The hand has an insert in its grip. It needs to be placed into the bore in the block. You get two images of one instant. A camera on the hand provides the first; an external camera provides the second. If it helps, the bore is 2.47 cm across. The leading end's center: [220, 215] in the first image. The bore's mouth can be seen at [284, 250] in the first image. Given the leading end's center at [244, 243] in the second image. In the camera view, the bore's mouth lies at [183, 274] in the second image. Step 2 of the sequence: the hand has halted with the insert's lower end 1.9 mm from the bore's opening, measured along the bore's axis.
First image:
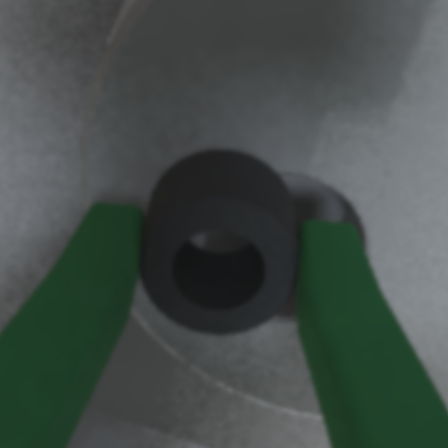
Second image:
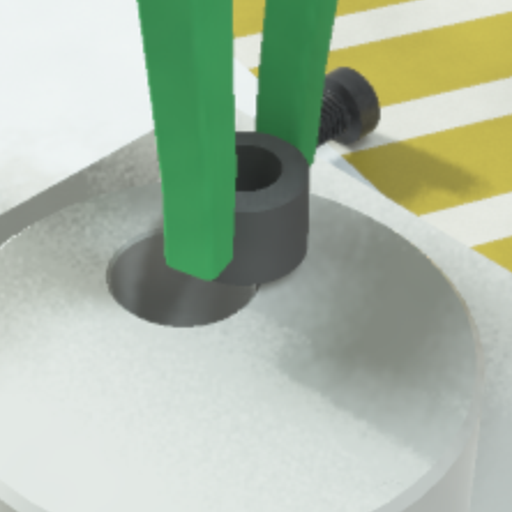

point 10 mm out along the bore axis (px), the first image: [286, 283]
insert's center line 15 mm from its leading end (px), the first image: [218, 267]
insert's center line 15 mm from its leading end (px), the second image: [244, 173]
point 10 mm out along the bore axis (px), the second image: [184, 227]
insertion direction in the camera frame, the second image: [-0.04, 0.85, 0.53]
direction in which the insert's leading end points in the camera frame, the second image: [-0.02, 0.85, 0.53]
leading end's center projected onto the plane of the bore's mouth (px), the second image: [244, 251]
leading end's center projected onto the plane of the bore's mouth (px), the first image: [221, 209]

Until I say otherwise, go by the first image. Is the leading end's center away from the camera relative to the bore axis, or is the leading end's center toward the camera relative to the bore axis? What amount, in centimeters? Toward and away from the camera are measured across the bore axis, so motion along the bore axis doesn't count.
toward, 0.68 cm

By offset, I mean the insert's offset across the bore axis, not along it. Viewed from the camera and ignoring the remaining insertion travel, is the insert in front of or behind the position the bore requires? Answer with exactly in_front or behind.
in_front

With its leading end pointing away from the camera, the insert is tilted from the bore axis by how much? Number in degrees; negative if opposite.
-1.0

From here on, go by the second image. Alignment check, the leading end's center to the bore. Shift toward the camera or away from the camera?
toward

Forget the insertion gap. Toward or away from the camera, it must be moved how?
Toward the camera
